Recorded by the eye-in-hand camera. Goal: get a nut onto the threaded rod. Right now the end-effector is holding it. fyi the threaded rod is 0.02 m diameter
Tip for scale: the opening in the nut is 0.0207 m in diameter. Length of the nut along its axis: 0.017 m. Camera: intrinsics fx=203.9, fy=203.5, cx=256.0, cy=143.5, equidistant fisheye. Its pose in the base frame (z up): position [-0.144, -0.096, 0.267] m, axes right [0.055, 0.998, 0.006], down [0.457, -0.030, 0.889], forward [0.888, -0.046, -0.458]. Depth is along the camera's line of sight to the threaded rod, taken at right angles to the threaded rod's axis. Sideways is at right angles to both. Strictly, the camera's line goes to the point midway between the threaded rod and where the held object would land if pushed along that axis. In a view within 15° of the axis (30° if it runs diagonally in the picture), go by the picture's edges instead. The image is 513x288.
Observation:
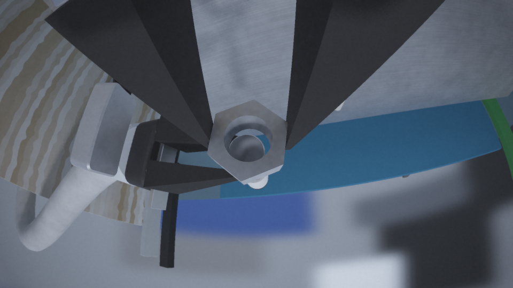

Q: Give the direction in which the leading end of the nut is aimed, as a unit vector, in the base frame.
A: [0.98, -0.04, -0.19]

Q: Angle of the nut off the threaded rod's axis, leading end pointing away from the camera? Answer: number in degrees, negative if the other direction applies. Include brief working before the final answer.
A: If it were straight, the nut would be seen about 16° from end-on
It's seen about 15° from end-on
Its tail end leans 16 - 15 = 1° toward the camera, so its leading end points away from the camera
Final answer: 1

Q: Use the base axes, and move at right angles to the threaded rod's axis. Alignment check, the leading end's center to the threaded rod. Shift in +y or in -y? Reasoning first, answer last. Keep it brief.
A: Move right ≈ -2.2 mm, along [-0.06, 0.94, -0.32]
Move away from the camera ≈ 0.2 mm, along [-0.18, -0.33, -0.93]
y: -2.2 × 0.94 + 0.2 × -0.33 = -2.1 mm
Final answer: -y

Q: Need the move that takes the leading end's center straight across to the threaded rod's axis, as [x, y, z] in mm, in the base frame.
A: [0.1, -2.2, 0.5]
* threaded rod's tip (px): (246, 151)
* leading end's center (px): (249, 148)
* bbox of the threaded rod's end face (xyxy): [229, 134, 263, 168]
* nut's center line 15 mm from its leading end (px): (248, 139)
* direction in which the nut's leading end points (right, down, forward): [0.01, 0.28, 0.96]
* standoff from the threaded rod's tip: 3.9 mm
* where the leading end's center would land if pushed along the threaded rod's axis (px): (250, 150)
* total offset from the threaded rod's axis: 2.2 mm
